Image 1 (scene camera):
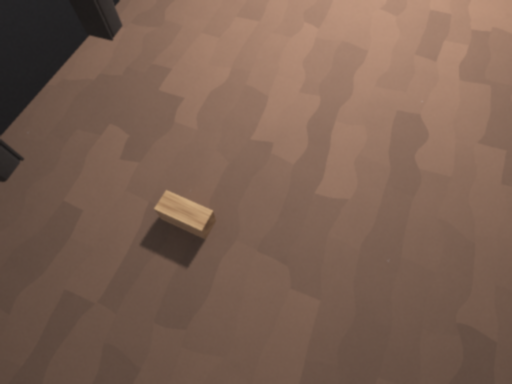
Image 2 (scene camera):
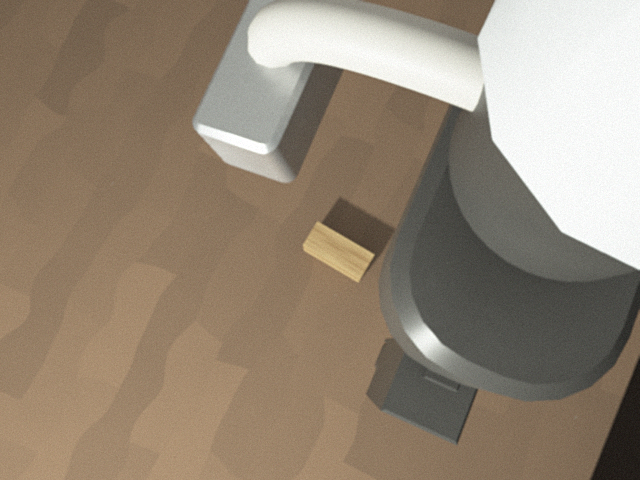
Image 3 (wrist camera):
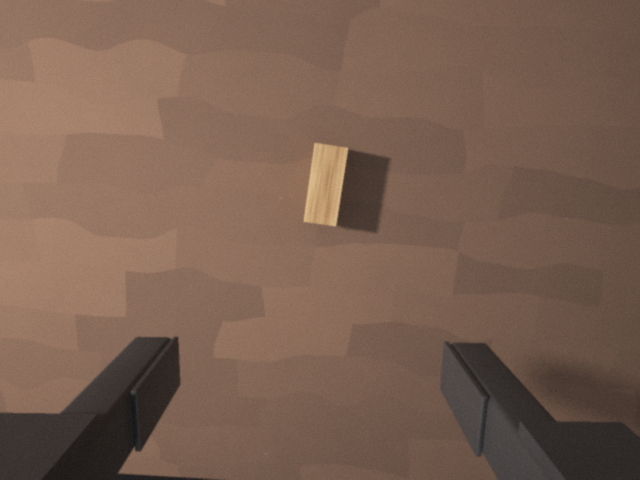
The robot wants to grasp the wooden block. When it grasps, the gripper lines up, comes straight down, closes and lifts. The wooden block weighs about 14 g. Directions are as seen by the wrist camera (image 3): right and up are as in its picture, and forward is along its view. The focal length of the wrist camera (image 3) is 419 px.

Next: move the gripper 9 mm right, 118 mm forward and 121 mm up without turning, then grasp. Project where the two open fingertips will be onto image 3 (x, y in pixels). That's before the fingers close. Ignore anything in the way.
[256, 113] and [400, 117]

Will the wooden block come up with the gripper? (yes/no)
no
